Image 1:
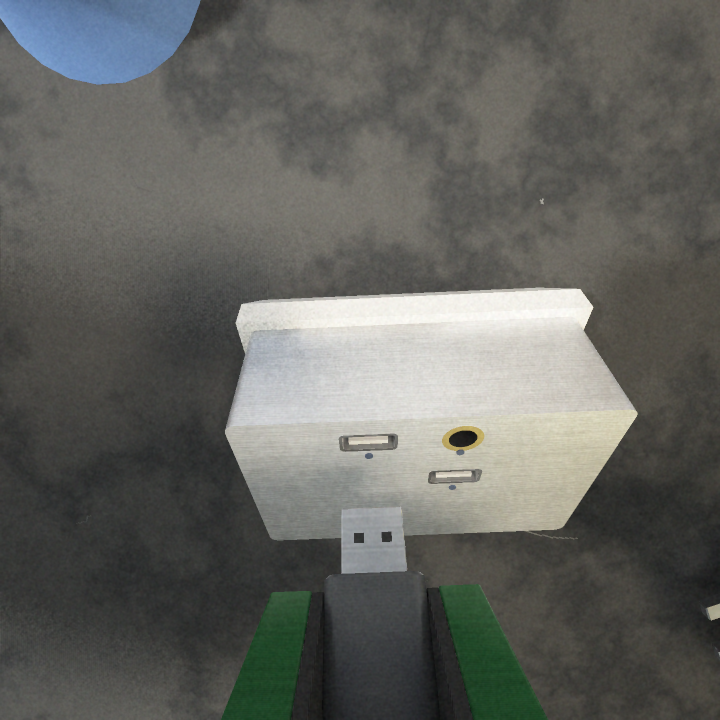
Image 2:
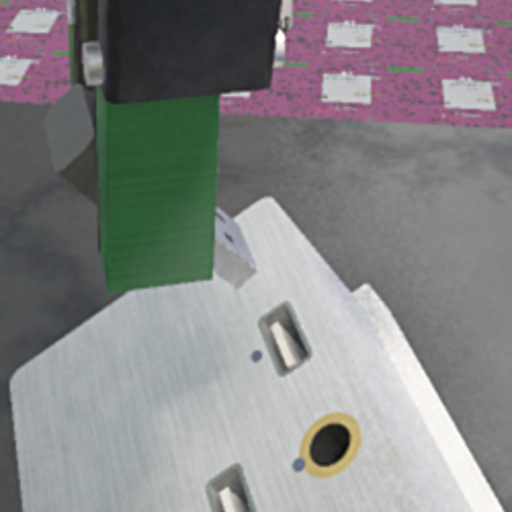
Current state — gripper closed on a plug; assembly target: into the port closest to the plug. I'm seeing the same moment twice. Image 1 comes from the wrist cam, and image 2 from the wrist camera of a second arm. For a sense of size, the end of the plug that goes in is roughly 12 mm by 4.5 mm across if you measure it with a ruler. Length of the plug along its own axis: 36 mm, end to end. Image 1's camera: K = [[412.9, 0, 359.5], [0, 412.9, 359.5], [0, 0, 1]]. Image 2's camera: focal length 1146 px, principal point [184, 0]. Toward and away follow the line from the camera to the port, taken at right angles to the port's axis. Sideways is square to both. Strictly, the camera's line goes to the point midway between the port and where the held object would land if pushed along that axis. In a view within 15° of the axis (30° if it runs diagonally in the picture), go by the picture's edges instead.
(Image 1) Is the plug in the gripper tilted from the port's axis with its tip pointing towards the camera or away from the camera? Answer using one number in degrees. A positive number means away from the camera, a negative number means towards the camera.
-9

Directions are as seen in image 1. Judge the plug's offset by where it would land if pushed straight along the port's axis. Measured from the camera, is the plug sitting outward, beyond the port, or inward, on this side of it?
Inward

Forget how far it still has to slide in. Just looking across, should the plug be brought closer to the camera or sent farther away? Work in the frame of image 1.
farther away
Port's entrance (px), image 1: [368, 442]
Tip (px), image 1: [371, 510]
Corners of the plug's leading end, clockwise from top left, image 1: [341, 508], [401, 505], [400, 512], [342, 515]
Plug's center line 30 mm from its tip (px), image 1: [380, 703]
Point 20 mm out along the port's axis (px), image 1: [372, 523]
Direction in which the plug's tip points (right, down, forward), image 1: [-0.03, -0.80, 0.61]
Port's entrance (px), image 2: [284, 337]
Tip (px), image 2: [238, 256]
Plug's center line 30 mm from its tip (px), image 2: [99, 150]
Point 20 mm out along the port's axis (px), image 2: [217, 263]
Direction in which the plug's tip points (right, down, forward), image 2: [0.67, 0.60, 0.43]
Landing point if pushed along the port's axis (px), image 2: [300, 326]
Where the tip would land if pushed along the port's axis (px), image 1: [368, 434]
